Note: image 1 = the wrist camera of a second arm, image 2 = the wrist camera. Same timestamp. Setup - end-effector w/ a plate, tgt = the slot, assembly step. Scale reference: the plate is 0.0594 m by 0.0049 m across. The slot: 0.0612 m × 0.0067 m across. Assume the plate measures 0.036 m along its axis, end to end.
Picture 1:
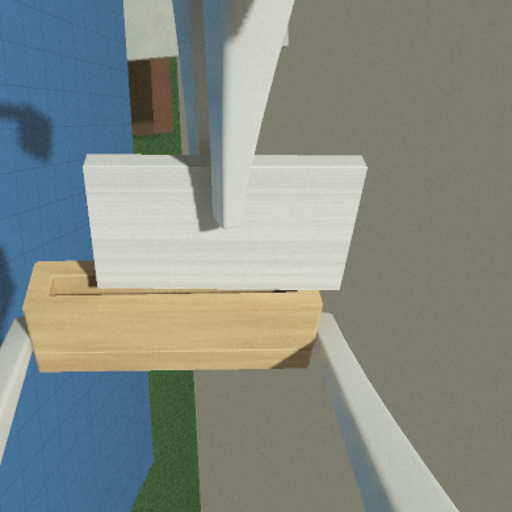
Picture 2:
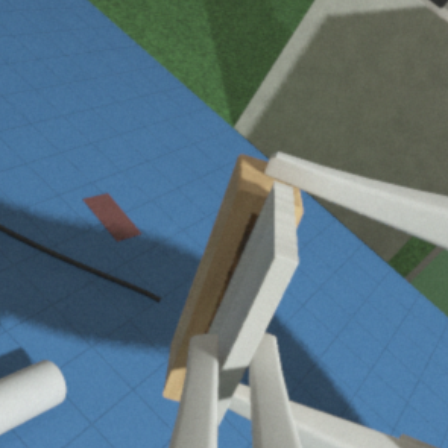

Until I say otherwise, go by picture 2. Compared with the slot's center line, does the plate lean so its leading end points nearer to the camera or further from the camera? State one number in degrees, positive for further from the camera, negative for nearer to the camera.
1
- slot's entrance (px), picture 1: (172, 283)
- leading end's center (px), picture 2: (241, 279)
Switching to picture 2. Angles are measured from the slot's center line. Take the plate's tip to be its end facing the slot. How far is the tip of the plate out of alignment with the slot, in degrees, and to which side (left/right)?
2 degrees, right
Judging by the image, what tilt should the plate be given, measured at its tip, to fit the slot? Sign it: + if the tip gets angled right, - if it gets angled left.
-2°
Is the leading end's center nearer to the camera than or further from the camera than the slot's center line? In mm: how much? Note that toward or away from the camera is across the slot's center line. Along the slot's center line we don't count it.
nearer, 10.7 mm
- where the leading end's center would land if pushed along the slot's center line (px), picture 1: (217, 283)
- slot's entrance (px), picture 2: (227, 311)
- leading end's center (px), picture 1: (217, 282)
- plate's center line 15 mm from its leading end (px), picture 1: (219, 235)
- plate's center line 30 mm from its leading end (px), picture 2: (235, 352)
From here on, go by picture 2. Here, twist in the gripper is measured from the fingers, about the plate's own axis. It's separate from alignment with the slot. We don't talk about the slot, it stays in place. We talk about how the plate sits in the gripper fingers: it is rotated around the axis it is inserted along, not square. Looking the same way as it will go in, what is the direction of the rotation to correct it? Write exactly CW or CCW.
CCW
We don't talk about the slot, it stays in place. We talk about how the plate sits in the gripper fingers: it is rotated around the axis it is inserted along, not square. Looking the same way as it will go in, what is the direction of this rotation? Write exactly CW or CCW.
CW
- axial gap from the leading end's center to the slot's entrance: 0.3 mm
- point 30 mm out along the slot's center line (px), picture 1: (171, 185)
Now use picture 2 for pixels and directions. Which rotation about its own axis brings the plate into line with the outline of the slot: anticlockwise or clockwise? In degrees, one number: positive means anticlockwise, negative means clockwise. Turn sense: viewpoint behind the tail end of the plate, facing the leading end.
2
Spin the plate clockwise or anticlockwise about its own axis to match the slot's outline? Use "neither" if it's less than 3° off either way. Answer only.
neither
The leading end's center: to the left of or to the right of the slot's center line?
right
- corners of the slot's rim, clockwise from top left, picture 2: (251, 213), (276, 220), (206, 394), (184, 388)
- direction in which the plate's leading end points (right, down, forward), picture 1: [0.01, 0.81, 0.58]
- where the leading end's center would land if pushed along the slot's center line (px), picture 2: (241, 278)
